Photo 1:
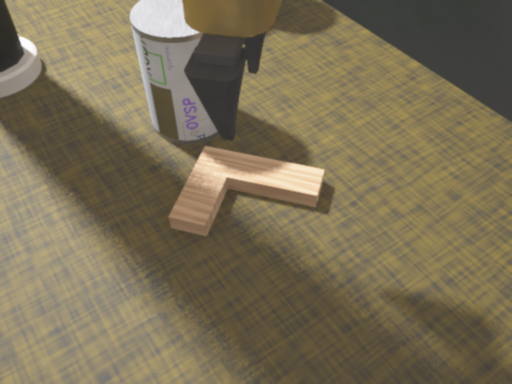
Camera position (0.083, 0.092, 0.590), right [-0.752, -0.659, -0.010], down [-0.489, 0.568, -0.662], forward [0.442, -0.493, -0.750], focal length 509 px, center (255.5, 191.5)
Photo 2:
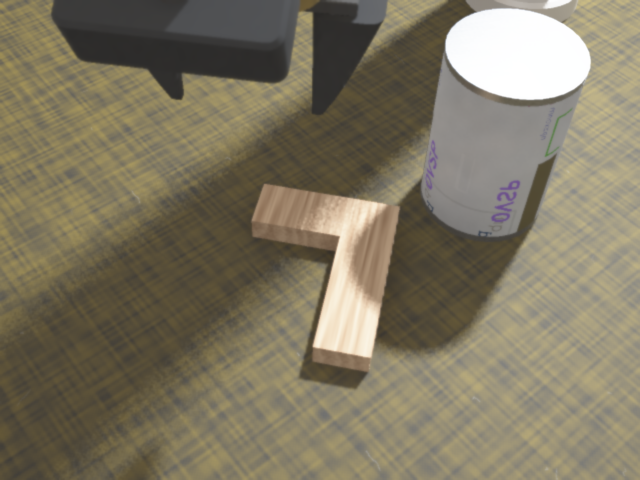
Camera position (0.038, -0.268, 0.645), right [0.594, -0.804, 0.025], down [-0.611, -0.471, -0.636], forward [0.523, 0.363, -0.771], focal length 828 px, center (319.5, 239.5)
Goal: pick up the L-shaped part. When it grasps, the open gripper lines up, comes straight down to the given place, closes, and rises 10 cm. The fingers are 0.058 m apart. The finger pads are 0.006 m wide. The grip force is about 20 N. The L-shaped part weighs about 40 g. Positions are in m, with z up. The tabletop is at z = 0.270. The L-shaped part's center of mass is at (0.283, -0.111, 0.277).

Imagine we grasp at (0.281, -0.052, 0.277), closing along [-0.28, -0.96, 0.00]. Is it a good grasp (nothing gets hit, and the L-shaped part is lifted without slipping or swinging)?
No

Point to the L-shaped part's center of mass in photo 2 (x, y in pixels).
(338, 258)
